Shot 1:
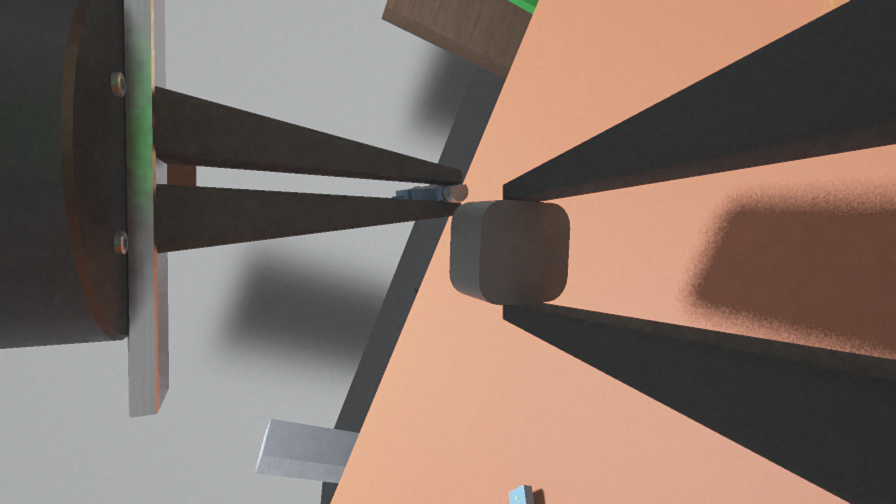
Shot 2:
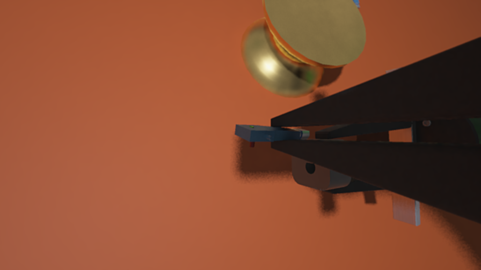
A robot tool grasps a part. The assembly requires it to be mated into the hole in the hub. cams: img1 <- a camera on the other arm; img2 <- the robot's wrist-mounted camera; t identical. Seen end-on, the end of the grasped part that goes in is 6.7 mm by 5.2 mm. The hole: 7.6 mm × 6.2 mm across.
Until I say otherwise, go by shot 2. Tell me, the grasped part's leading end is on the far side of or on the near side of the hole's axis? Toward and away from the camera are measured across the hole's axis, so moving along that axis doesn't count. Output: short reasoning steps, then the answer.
Shot 2: tip at (305, 133), hole at (310, 167)
Shot 1: tip at (459, 191), hole at (490, 255)
Let g be the gap along the axis, d the offset away from shot 2's camera, and s the offset downward in shot 2
s ≈ -18.3 mm
In shot 2 it looks -0.1 mm out along the axis: 0.71 g + 0.7 d + 0.07 s = -0.1
In shot 1 it looks 12.2 mm out along the axis: 0.54 g - 0.84 d - 0.02 s = 12.2
Solving: g = 9.5 mm, d = -8.0 mm
Final answer: near side

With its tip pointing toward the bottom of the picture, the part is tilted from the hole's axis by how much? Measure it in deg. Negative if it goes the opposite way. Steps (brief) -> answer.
Tip at (305, 133)
30 mm back along its center line: (256, 132)
If it were straight, that would be at (255, 134)
The difference has a component of 1.4 px toward the top of the picture
At about 2.18 px/mm, that's 1.4 / 2.18 = 0.6 mm
Its back end leans asin(0.6 / 30) = 1° that way, so its tip points toward the bottom of the picture
Final answer: 1

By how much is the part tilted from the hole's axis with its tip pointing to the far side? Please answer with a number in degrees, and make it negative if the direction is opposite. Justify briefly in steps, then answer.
If it were straight, the part would be seen about 46° from end-on
It's seen about 45° from end-on
Its back end leans 46 - 45 = 1° to the near side, so its tip points to the far side
Final answer: 1

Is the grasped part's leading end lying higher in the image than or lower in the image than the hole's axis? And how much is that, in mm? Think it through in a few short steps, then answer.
Tip at (305, 133), hole at (310, 167)
Gap along the axis ≈ 9.4 mm
Pushed straight in, it lands at (318, 133)
Its miss has a component of 33.3 px toward the top of the picture
Scale that way ≈ 1.82 px/mm
Offset = 33.3 / 1.82 = 18.3 mm
Final answer: higher, 18.3 mm

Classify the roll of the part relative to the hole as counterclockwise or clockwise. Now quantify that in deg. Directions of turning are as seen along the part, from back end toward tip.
clockwise, 12 degrees

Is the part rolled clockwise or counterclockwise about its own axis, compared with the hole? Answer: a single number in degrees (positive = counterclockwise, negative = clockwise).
-12
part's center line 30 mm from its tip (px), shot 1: (420, 193)
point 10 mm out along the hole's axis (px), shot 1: (473, 252)
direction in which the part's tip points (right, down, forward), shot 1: [0.46, 0.10, -0.88]
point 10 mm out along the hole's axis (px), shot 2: (296, 168)
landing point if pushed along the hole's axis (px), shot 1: (475, 189)

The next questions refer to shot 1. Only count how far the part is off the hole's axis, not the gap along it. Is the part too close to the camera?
Yes.

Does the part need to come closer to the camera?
No.
